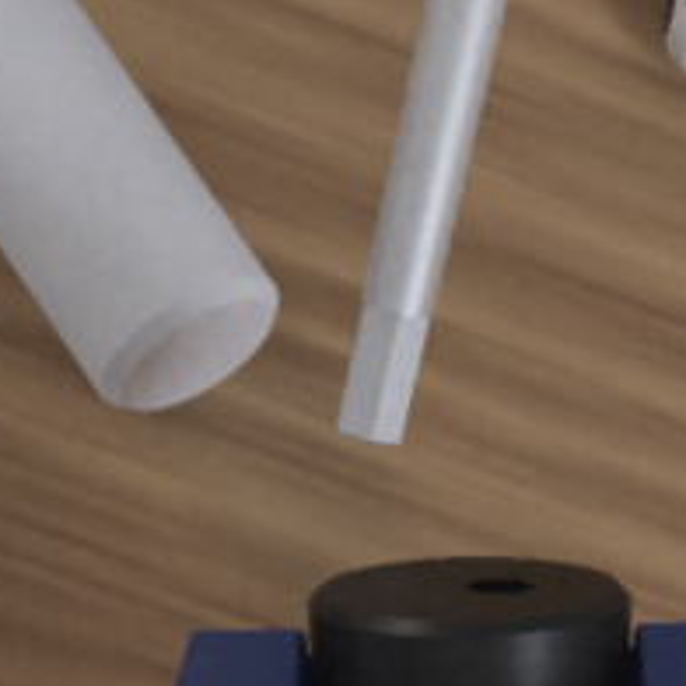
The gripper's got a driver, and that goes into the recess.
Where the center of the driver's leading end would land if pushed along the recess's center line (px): (372, 588)
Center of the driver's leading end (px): (367, 437)

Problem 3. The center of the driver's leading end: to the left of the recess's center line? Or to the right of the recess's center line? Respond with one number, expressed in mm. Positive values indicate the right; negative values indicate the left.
-10.2

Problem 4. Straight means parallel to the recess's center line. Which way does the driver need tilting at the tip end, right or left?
Right

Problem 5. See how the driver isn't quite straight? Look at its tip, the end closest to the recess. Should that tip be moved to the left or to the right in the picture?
Right
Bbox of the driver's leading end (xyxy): [336, 427, 398, 447]

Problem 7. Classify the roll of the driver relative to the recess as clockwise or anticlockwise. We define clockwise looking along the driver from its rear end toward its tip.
Clockwise

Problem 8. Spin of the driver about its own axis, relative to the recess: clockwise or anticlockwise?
Clockwise

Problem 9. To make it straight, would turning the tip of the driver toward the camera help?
Yes
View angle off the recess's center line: 78 degrees
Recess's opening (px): (499, 586)
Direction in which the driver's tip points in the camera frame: [-0.25, 0.92, 0.30]
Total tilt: 16 degrees
